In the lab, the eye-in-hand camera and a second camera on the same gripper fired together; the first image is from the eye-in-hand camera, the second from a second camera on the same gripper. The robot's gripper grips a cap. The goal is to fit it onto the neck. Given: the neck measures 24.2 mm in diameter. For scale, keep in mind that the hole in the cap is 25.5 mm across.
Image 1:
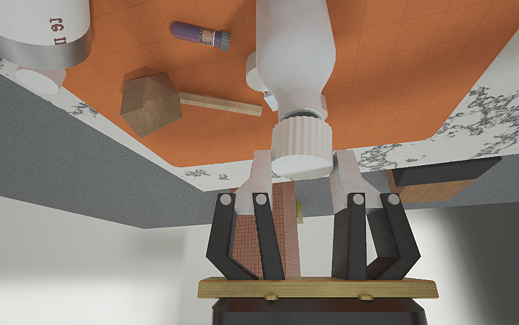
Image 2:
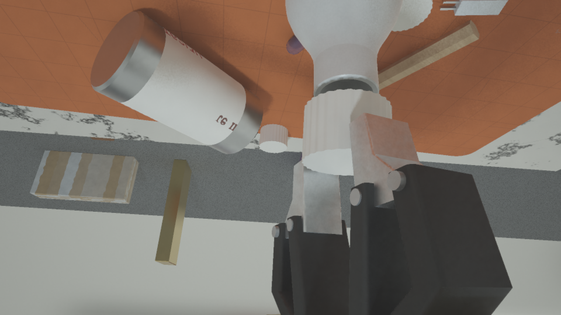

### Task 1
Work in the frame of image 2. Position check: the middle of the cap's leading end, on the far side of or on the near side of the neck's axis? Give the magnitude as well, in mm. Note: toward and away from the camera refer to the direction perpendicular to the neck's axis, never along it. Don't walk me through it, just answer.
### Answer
far side, 0.2 mm

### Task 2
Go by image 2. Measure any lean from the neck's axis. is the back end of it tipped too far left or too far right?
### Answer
left

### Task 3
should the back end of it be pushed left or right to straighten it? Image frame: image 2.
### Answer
right

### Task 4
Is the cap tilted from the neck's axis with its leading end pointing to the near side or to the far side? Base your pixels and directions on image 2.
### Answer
near side
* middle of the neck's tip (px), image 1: (300, 123)
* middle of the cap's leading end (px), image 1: (301, 133)
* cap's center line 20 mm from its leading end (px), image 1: (300, 167)
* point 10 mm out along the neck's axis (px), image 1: (302, 138)
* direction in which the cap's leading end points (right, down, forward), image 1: [0.10, -0.91, 0.41]
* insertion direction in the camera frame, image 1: [0.00, -0.90, 0.43]
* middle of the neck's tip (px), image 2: (345, 95)
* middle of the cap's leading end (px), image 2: (346, 110)
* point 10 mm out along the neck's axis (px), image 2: (346, 118)
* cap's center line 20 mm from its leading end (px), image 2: (346, 161)
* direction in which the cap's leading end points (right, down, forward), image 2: [0.07, -0.95, 0.31]
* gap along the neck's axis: 6.5 mm
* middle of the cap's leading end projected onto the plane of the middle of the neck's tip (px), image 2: (346, 95)
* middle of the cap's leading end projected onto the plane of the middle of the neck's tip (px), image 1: (300, 123)

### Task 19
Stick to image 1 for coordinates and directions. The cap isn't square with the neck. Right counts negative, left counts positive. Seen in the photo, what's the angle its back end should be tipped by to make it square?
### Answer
-6°

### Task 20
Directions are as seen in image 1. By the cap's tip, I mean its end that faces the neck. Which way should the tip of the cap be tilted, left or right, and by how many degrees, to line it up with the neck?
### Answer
Left, 6 degrees
